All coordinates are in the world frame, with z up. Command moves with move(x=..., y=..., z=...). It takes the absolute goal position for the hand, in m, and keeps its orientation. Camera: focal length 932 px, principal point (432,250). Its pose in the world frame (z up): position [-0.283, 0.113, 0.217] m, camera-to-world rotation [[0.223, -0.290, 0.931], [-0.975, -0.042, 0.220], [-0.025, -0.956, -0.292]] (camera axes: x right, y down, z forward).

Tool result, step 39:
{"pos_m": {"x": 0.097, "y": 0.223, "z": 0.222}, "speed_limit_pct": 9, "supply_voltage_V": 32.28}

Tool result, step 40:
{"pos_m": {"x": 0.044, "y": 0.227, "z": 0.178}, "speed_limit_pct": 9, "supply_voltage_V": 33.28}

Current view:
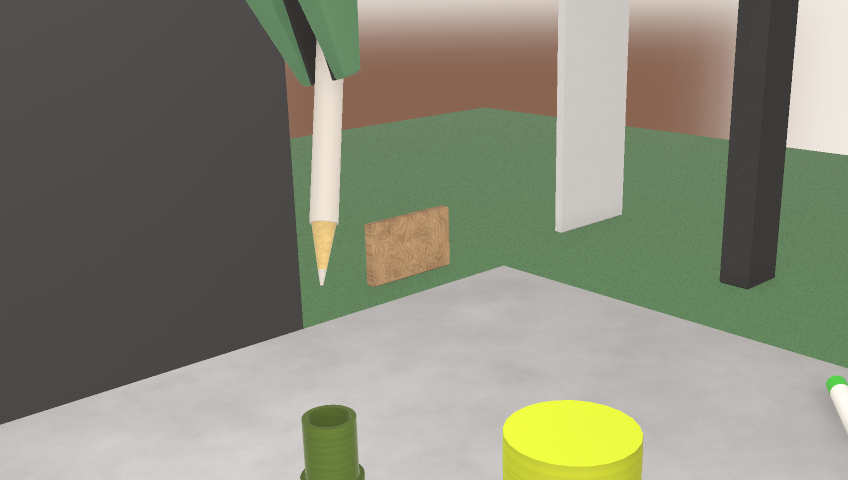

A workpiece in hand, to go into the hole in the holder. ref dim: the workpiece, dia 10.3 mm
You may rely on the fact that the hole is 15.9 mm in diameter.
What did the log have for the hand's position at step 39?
{"x": 0.097, "y": 0.223, "z": 0.222}

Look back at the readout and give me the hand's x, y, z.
{"x": 0.044, "y": 0.227, "z": 0.178}
